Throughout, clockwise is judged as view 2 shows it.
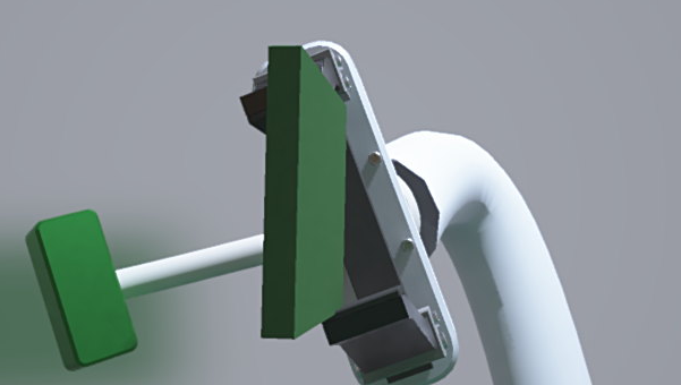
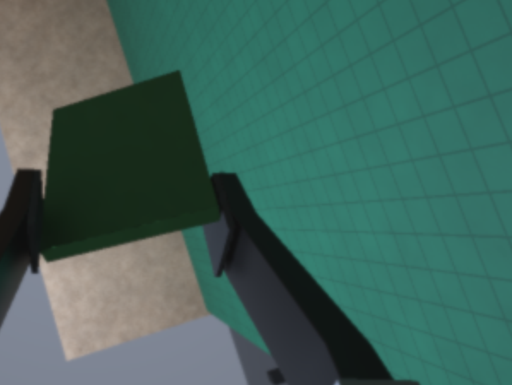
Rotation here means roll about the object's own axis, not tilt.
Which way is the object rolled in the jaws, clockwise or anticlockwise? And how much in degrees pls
22° anticlockwise
